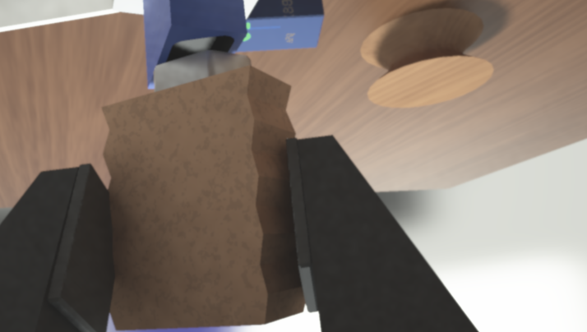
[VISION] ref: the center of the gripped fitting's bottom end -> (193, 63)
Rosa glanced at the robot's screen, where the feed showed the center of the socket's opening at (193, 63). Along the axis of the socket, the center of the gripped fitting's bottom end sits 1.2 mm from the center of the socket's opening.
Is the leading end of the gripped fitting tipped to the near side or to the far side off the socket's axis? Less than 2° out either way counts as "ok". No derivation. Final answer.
near side
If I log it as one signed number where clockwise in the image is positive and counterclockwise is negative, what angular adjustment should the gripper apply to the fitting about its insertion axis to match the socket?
-37°
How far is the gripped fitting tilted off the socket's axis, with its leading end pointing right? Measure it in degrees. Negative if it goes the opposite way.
1
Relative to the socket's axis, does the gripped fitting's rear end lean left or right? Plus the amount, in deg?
left, 1°
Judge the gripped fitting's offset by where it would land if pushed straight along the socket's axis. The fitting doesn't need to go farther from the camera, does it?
Yes, it does.
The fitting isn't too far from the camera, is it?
No, it isn't.
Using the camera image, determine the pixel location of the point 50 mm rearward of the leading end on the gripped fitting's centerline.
(208, 315)
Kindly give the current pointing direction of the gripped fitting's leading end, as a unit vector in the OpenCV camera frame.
[-0.10, -0.98, 0.16]
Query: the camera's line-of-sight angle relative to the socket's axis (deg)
64°
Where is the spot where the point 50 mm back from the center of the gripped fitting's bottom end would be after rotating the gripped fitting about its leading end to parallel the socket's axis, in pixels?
(214, 315)
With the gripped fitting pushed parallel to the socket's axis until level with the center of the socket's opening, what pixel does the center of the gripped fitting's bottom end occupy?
(193, 58)
